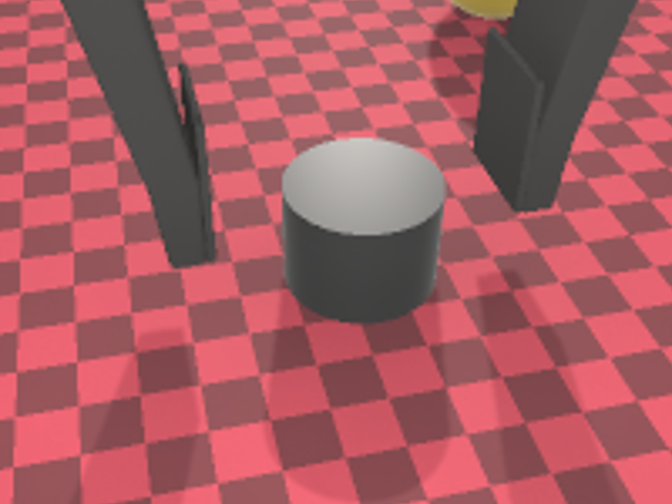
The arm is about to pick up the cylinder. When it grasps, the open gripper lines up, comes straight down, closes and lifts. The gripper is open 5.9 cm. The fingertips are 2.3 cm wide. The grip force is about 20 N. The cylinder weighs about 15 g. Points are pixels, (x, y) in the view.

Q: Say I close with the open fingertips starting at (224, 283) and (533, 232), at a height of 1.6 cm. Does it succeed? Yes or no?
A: Yes
